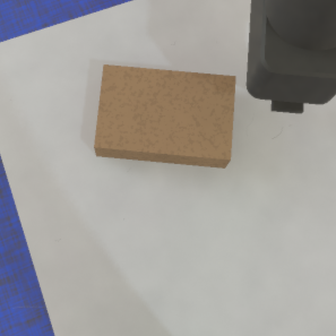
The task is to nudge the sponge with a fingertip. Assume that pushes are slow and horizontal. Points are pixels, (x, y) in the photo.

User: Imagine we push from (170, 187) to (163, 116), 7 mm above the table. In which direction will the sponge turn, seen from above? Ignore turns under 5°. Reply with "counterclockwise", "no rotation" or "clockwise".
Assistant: no rotation
